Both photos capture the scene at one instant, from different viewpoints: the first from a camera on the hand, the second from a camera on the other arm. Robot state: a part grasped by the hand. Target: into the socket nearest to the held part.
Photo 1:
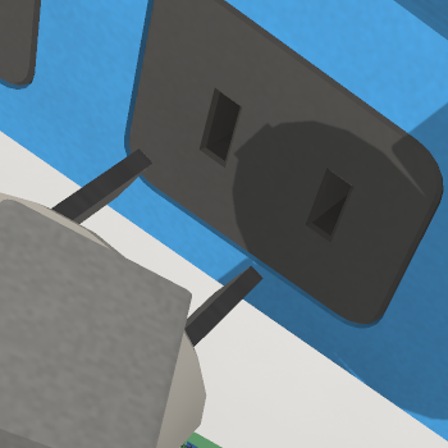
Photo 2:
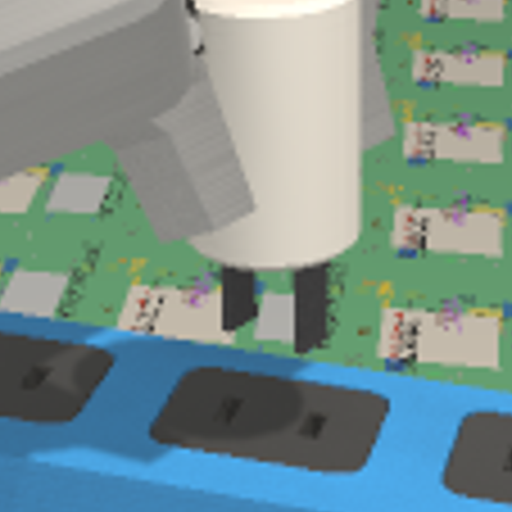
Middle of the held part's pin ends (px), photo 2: (275, 336)
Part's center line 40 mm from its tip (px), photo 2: (269, 66)
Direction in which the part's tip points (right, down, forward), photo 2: [0.03, 0.86, 0.50]
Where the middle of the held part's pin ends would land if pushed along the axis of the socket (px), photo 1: (275, 169)
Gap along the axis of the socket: 13 mm
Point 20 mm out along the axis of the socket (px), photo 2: (278, 293)
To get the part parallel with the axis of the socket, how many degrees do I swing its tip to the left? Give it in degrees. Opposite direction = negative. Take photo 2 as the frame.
4
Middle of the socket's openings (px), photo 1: (274, 167)
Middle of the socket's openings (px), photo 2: (271, 417)
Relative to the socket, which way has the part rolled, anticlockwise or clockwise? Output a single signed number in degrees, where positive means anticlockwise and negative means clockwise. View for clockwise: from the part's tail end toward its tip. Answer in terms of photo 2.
-22
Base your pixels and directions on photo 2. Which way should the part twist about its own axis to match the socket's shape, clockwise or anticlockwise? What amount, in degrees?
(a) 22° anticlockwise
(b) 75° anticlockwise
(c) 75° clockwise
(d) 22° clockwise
a
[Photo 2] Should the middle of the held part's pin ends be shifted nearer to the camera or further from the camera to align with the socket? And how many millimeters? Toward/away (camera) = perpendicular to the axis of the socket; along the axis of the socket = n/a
0 mm
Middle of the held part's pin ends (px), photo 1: (187, 229)
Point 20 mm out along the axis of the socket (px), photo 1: (132, 264)
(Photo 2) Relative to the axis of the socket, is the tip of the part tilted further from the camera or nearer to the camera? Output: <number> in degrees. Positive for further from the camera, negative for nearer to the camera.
-1
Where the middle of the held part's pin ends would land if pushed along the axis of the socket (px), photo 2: (270, 416)
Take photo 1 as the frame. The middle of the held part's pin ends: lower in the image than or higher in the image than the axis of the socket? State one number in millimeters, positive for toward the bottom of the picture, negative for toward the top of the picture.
0
